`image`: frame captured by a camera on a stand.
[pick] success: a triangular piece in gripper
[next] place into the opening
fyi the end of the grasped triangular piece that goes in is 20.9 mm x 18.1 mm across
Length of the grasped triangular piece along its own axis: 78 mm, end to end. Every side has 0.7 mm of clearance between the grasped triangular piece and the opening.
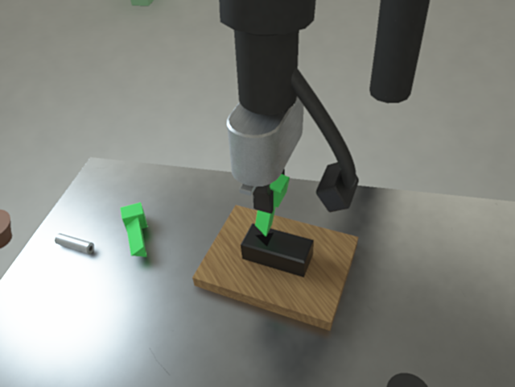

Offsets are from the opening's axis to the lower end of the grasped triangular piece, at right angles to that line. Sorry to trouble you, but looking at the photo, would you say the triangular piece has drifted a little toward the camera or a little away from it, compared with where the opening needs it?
away
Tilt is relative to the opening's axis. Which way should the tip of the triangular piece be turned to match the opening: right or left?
Right
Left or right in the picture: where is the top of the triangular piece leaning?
Right
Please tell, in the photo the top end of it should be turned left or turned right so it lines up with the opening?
left
